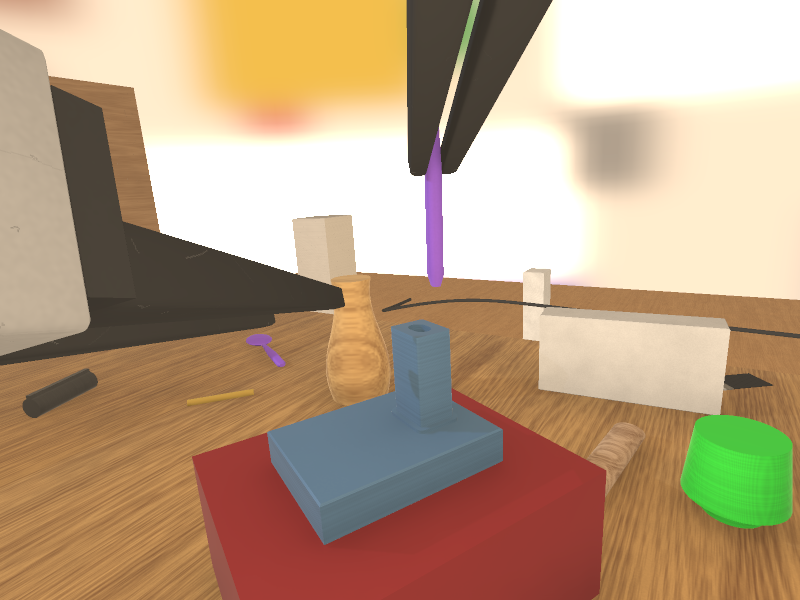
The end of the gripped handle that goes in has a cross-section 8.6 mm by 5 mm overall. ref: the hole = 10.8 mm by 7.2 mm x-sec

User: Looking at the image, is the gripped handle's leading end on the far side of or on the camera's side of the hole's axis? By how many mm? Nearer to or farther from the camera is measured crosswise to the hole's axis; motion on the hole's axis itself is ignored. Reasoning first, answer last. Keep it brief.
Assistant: Bottom at (435, 285), hole at (419, 328)
Gap along the axis ≈ 18.6 mm
Pushed straight in, it lands at (437, 335)
Its miss has a component of 8.0 px towards the camera
Scale that way ≈ 0.82 px/mm
Offset = 8.0 / 0.82 = 9.8 mm
=> camera's side, 9.8 mm
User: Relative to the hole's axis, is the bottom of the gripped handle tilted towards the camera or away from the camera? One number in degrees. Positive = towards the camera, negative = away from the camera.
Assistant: +1
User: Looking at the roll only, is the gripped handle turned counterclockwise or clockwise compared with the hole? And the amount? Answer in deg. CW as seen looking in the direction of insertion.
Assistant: clockwise, 22°
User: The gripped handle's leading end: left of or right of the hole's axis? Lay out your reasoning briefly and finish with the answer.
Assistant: Bottom at (435, 285), hole at (419, 328)
Gap along the axis ≈ 18.6 mm
Pushed straight in, it lands at (437, 335)
Its miss has a component of 17.7 px right
Scale that way ≈ 2.67 px/mm
Offset = 17.7 / 2.67 = 6.6 mm
=> right
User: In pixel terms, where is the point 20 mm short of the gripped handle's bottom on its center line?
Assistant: (434, 228)
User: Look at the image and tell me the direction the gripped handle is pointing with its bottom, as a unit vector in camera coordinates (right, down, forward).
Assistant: [0.04, 0.97, 0.23]
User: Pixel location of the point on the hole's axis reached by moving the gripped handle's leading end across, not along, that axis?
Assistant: (417, 280)
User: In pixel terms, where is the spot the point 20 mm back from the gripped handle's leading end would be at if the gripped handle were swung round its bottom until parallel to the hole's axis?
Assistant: (433, 228)
